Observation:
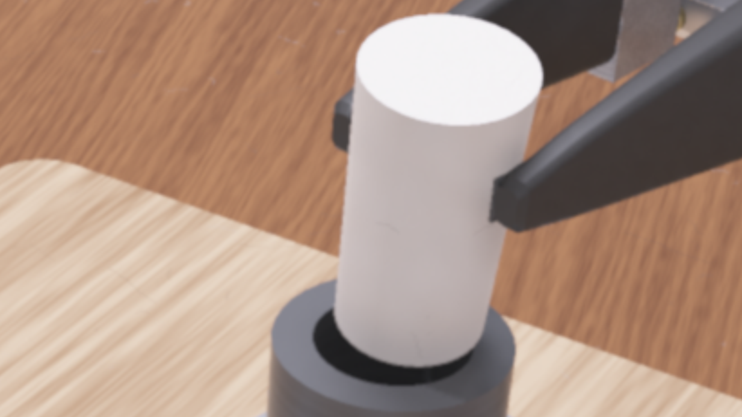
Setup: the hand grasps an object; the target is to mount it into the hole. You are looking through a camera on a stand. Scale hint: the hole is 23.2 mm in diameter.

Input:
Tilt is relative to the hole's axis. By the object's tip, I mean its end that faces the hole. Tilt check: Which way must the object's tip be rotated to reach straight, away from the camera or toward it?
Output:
The tip must be rotated 8° toward the camera.

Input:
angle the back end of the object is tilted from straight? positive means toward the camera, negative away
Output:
+8°

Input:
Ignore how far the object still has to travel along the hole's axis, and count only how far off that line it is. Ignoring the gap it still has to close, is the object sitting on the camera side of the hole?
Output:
No

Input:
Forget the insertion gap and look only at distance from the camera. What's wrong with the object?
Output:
Too far from the camera.

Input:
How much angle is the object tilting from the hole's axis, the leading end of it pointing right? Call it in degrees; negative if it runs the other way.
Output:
-2

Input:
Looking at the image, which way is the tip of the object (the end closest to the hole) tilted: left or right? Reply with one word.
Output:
left
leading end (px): (409, 315)
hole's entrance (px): (392, 339)
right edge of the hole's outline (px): (474, 347)
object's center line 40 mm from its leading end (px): (445, 92)
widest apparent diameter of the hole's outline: 162 px
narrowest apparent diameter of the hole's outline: 90 px
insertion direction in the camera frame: [0.04, 0.80, 0.60]
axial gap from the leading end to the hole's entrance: 3.0 mm
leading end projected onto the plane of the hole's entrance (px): (407, 332)
